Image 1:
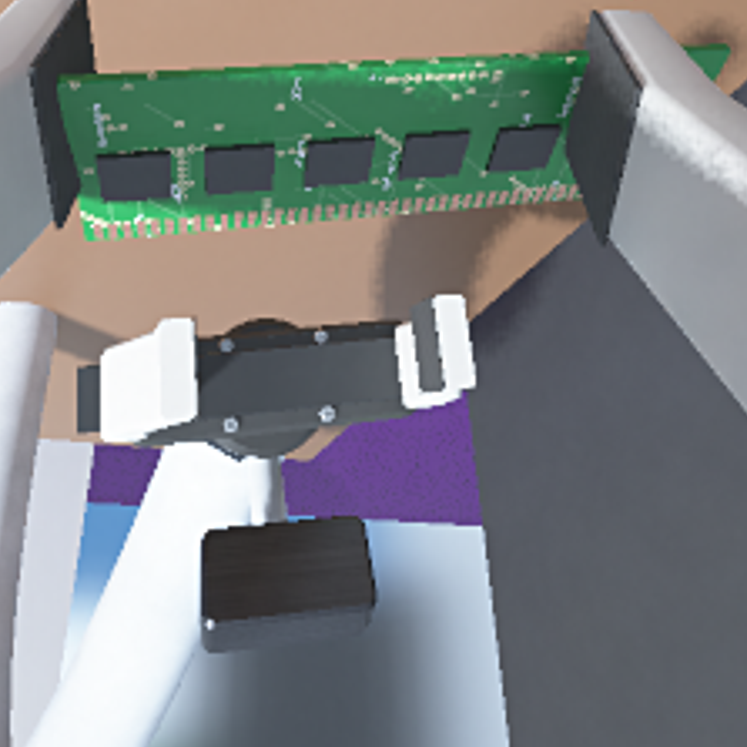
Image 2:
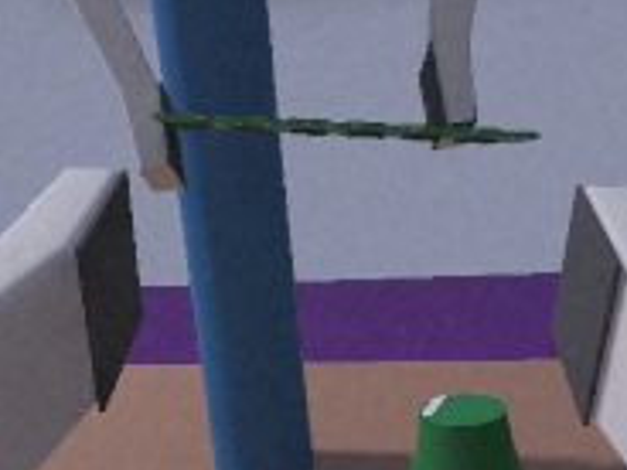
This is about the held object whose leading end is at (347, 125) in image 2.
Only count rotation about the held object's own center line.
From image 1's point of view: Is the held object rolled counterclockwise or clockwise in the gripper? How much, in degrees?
counterclockwise, 11 degrees
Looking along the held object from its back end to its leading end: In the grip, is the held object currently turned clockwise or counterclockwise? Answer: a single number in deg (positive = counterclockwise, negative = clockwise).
11
